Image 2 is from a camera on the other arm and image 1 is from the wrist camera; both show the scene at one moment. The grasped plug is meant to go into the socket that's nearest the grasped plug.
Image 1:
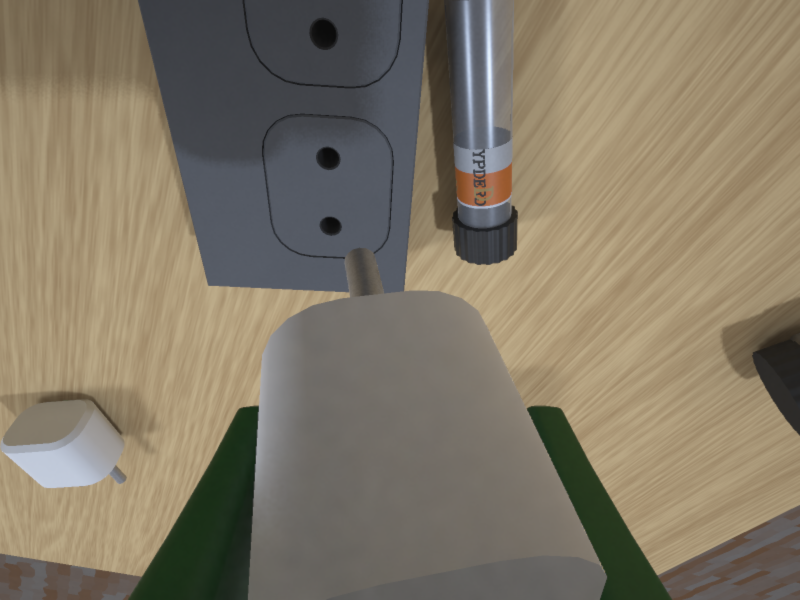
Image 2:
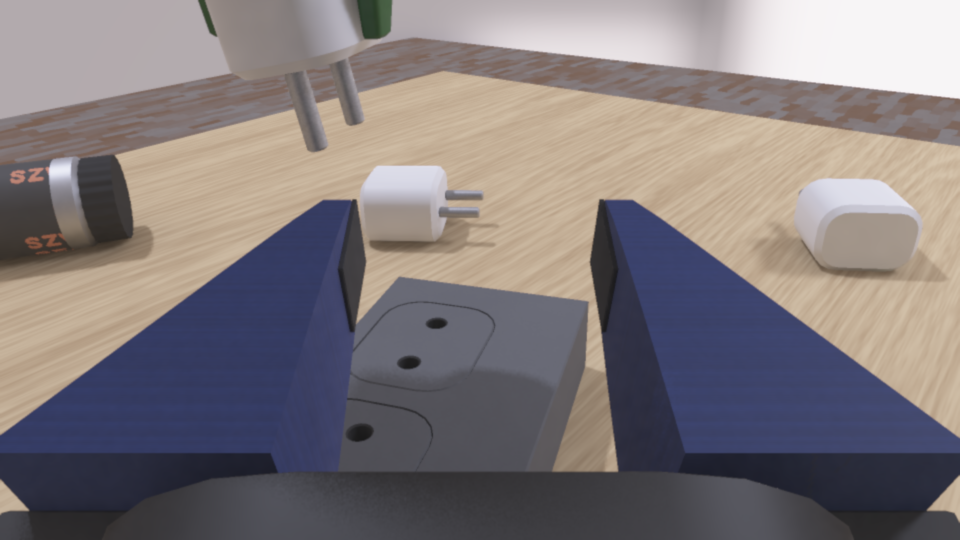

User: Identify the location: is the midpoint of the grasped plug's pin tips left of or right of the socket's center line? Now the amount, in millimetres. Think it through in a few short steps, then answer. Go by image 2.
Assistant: Tip at (338, 135), socket at (423, 341)
Gap along the axis ≈ 56.3 mm
Pushed straight in, it lands at (364, 356)
Its miss has a component of 60.0 px left
Scale that way ≈ 3.98 px/mm
Offset = 60.0 / 3.98 = 15.1 mm
Answer: left, 15.1 mm
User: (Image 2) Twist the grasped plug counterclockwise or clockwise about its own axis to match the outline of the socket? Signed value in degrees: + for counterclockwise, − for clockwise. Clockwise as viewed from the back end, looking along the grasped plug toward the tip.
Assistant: -3
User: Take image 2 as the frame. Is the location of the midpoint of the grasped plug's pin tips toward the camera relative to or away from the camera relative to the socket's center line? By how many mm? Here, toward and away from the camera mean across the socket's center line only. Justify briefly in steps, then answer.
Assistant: Image 2: tip at (338, 135), socket at (423, 341)
Image 1: tip at (363, 310), socket at (329, 194)
Let g be the gap along the axis, d the offset away from image 2's camera, and s the offset to the right in image 2
s ≈ -15.1 mm
In image 2 it looks 45.0 mm out along the axis: 0.84 g + 0.54 d + 0.03 s = 45.0
In image 1 it looks 9.0 mm across the axis (right is positive): 0.65 d - 0.76 s = 9.0
Solving: g = 56.6 mm, d = -3.8 mm
Answer: toward, 3.8 mm
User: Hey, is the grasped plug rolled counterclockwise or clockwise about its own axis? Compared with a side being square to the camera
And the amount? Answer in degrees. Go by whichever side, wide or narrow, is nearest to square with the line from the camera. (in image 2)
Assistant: clockwise, 29°
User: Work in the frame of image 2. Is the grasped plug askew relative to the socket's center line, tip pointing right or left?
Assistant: right
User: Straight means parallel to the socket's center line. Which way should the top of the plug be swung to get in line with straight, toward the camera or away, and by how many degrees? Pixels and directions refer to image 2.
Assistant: Toward the camera, 4°
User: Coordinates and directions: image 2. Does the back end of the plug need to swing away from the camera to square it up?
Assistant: No
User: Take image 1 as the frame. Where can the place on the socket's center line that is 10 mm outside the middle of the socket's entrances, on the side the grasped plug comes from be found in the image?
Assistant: (324, 213)
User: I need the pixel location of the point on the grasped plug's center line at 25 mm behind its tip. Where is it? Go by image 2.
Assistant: (302, 14)
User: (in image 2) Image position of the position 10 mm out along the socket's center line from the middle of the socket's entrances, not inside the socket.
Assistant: (421, 308)
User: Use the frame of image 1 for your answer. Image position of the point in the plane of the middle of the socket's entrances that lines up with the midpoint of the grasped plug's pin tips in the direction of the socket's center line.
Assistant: (376, 159)
